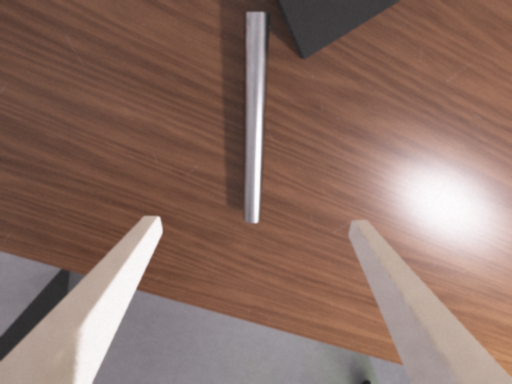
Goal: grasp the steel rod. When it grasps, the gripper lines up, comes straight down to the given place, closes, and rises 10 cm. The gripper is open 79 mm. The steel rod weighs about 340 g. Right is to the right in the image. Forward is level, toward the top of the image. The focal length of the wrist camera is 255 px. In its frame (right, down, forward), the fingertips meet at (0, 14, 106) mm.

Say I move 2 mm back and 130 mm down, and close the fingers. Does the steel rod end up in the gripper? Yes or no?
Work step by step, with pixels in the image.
Open fingertips: (211, 136) and (303, 138)
Their height above the table: 5 mm
Way in: clear.
The fingers overlap it by 13 mm from their tips.
Width at the pads: 17 mm
Once gripped, the pads press on it head-on.
Weight: about 340 g
Center of mass: (254, 135), 3 mm horizontally from the middle of where it's gripped
The pads can hold that.
Answer: Yes

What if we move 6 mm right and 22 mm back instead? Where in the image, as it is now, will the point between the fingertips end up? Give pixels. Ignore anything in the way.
(269, 265)

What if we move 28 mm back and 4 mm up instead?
(255, 280)
